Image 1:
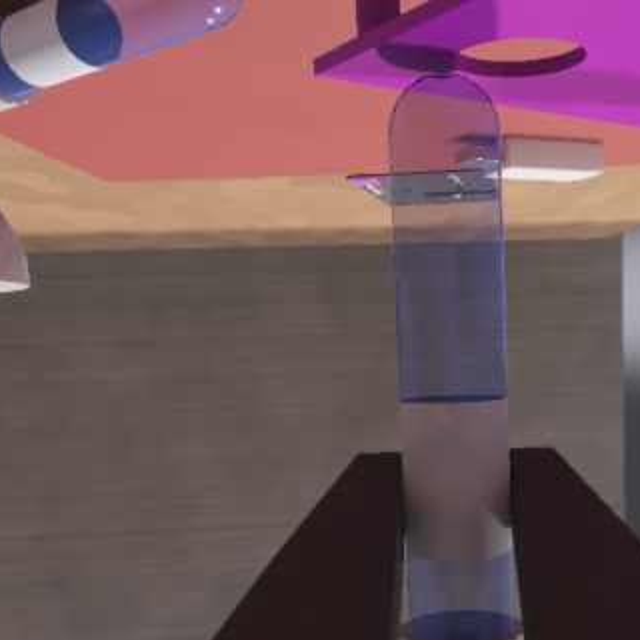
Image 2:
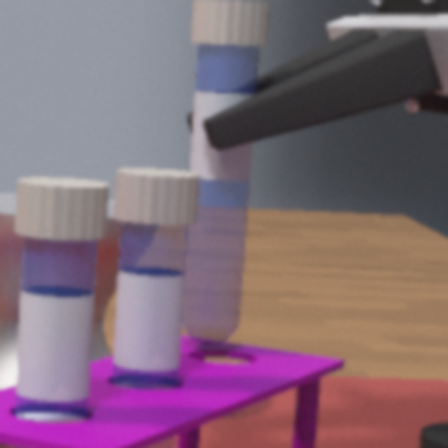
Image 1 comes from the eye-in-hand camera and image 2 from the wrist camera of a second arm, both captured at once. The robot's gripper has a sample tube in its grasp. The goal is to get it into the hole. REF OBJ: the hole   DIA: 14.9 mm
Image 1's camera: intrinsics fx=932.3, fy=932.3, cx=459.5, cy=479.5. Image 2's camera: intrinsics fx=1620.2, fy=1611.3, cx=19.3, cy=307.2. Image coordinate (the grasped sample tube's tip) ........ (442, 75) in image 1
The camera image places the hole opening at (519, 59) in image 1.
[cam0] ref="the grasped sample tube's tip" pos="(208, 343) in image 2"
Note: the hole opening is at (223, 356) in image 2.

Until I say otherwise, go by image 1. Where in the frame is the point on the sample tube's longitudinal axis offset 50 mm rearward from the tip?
(457, 514)
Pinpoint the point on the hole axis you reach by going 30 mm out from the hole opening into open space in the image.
(525, 334)
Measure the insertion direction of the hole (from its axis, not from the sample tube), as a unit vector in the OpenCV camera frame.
[-0.03, -0.99, -0.16]
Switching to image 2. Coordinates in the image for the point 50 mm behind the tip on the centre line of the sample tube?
(224, 112)
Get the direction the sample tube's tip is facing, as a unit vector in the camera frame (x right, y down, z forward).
[-0.05, 0.98, 0.17]
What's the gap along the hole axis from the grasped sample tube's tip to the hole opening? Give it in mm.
1 mm
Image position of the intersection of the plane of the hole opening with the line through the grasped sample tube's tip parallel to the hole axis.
(208, 348)
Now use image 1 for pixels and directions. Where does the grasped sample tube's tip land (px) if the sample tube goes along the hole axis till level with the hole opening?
(441, 65)
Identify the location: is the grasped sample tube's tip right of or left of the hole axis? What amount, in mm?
left, 9 mm
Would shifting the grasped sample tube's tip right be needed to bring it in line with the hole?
yes
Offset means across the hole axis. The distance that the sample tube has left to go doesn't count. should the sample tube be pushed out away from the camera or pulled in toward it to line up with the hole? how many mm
pulled in toward the camera, 1 mm
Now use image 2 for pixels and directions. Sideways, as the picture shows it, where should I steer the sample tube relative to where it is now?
Further right
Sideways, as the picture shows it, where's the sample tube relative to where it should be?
Too far left
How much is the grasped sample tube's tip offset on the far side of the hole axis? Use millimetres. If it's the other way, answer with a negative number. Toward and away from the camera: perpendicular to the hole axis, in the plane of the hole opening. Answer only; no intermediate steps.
8
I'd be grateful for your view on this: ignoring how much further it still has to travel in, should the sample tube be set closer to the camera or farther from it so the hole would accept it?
closer
